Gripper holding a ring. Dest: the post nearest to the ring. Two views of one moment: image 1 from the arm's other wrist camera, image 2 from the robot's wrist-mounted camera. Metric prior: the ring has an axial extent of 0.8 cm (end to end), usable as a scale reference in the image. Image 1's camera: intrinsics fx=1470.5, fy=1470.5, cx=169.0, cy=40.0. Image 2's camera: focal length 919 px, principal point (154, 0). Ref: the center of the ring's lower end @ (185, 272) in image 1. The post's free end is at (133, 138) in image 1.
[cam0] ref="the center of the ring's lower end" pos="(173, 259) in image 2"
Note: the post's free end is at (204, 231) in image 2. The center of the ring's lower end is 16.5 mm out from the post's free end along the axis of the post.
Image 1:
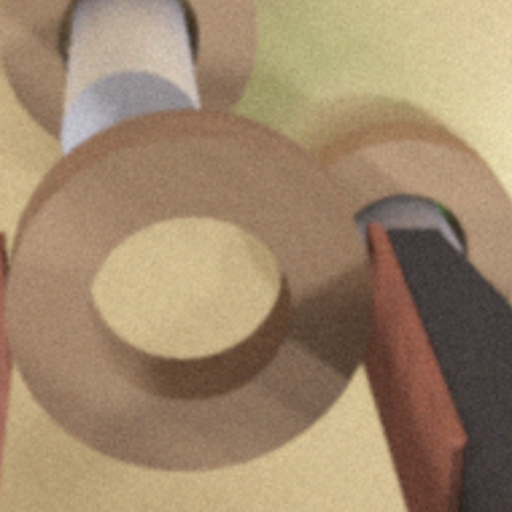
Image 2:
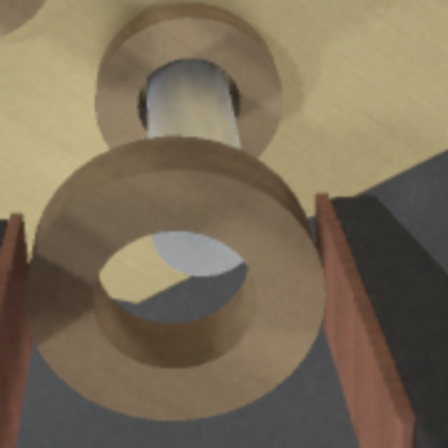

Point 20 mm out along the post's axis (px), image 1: (136, 211)
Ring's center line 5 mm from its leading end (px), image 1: (188, 295)
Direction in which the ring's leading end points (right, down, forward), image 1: [-0.05, -0.30, 0.95]
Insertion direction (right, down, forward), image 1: [-0.04, -0.27, 0.96]
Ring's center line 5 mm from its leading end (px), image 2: (174, 285)
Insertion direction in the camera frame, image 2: [-0.02, -0.36, 0.93]
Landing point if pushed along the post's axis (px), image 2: (168, 185)
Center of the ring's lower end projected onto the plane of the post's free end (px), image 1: (178, 207)

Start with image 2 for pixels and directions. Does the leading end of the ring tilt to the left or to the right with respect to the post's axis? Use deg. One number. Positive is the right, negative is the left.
0

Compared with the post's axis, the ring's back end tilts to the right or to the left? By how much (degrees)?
0°

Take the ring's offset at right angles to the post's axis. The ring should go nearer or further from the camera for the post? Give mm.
Further, 8.1 mm.

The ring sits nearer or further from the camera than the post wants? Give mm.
Nearer, 8.1 mm.

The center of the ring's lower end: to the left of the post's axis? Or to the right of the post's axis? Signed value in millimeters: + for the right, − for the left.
-4.5

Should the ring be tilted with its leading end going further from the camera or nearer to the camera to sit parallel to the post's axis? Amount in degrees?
Nearer, 1°

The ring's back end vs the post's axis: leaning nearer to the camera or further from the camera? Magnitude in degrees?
Nearer, 1°

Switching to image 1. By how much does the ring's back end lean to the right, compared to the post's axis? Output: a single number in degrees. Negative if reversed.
0
